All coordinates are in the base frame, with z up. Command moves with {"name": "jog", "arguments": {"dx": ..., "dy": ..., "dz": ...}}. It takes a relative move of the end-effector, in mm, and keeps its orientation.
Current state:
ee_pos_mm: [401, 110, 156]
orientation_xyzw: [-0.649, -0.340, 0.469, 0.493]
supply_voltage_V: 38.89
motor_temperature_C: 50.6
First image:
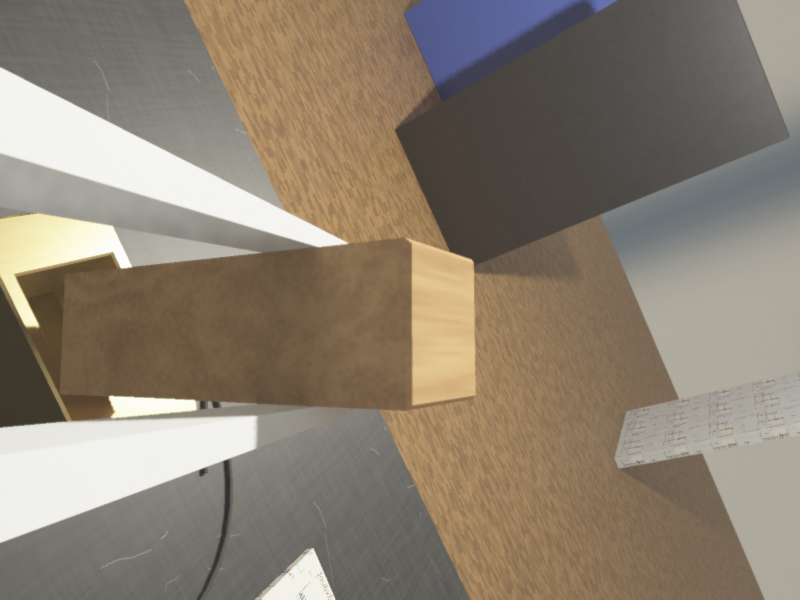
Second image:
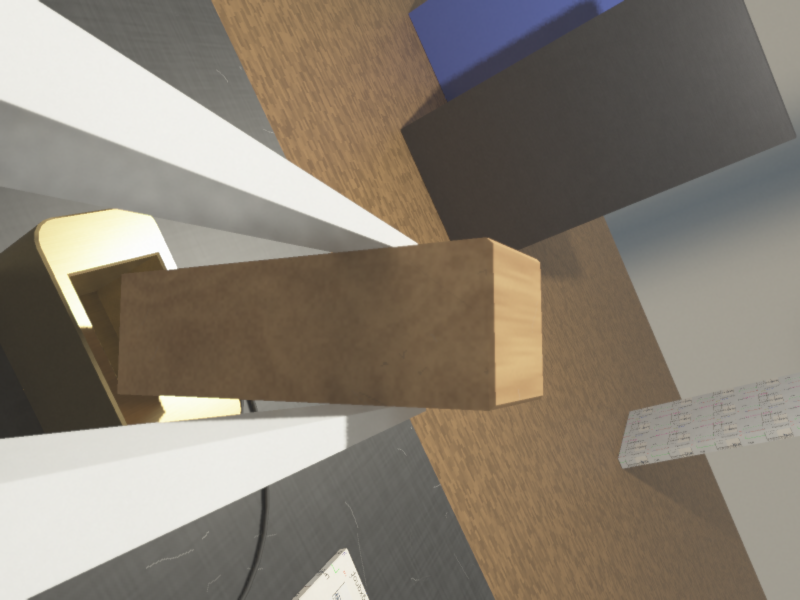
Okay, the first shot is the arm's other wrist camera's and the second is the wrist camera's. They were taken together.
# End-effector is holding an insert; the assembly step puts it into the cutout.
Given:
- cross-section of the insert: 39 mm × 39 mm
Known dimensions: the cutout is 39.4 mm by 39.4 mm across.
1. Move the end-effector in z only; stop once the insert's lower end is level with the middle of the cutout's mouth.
{"name": "jog", "arguments": {"dx": 0, "dy": 0, "dz": -18}}
